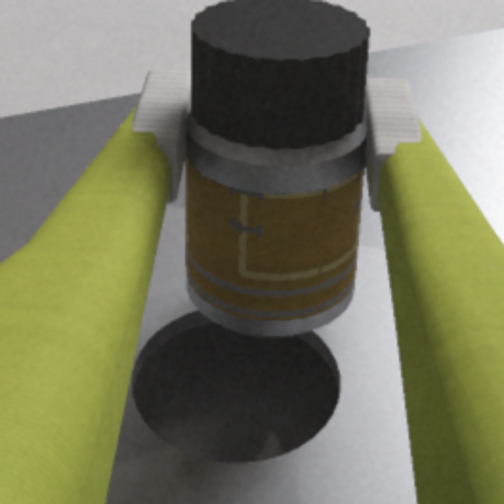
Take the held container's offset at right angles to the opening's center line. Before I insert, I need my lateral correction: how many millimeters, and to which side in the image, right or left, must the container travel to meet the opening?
4 mm, left

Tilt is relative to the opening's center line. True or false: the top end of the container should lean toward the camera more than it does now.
True

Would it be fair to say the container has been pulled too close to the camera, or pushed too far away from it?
pushed

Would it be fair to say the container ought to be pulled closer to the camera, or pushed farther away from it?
pulled
